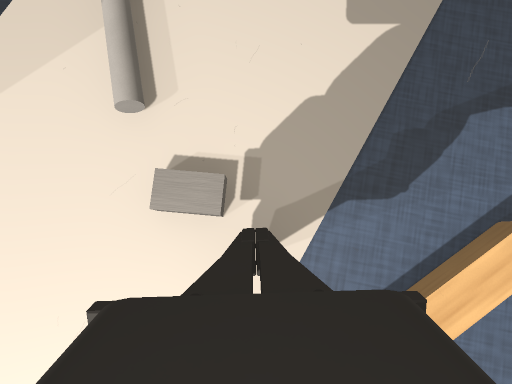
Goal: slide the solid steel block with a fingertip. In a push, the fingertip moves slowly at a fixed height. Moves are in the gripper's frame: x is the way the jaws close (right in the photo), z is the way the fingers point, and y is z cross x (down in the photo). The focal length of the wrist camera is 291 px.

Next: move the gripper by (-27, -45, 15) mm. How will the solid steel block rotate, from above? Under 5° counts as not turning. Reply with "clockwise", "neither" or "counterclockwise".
counterclockwise

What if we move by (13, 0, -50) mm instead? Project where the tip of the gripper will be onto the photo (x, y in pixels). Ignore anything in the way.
(288, 286)
